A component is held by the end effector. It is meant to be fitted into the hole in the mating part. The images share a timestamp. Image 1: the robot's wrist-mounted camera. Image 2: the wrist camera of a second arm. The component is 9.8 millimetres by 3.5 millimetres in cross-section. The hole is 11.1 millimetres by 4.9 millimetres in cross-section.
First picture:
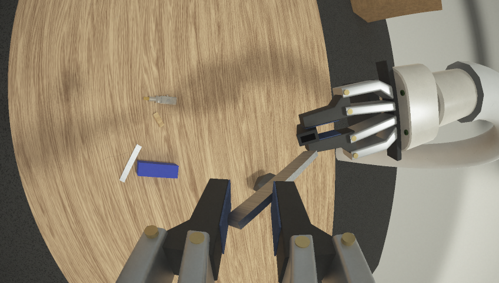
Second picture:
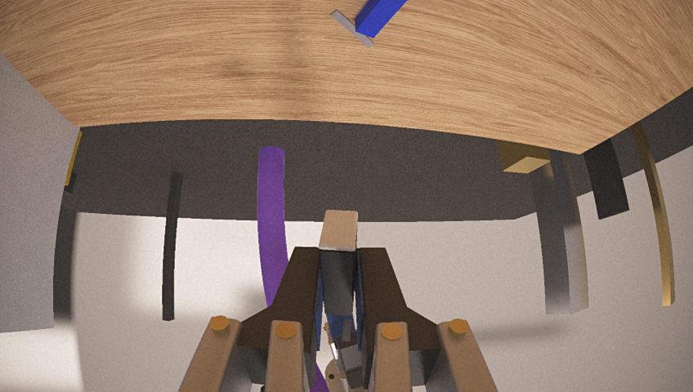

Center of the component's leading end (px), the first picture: (310, 153)
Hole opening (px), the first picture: (308, 138)
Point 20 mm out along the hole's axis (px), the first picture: (309, 146)
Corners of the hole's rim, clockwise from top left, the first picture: (300, 137), (314, 132), (316, 139), (301, 143)
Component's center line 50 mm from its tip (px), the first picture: (261, 198)
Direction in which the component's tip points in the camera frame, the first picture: [0.66, -0.37, 0.66]
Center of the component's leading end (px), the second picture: (346, 330)
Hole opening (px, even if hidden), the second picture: (340, 297)
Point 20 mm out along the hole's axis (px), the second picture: (341, 324)
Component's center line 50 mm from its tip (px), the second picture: (347, 328)
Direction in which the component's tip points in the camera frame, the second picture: [-0.01, -0.44, -0.90]
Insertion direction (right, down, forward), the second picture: [0.01, -0.83, -0.56]
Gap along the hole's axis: 25 mm
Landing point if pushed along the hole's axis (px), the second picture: (347, 297)
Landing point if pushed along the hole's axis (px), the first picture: (309, 141)
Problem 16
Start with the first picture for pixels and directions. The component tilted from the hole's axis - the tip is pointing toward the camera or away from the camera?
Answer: Toward
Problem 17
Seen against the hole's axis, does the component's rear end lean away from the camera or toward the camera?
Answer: Away
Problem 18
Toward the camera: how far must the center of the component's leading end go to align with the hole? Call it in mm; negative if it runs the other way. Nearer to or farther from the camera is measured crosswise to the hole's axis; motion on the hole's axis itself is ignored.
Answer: 2
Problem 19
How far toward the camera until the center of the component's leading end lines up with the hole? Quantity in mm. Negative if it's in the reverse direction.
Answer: 2
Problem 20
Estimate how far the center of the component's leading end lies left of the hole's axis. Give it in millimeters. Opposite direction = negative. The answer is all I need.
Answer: 0
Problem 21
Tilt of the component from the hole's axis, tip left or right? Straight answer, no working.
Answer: Right
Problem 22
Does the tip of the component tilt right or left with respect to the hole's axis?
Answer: Right
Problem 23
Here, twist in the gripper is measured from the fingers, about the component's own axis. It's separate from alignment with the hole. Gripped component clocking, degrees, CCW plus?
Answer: +27°
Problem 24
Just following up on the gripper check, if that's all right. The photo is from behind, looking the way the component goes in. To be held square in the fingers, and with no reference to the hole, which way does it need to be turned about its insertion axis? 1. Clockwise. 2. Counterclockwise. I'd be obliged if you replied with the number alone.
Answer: 1
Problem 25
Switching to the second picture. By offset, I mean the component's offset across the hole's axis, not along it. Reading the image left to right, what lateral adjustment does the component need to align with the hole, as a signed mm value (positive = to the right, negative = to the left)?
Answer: -2 mm
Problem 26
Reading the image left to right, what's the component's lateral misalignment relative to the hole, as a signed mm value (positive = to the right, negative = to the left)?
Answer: +2 mm
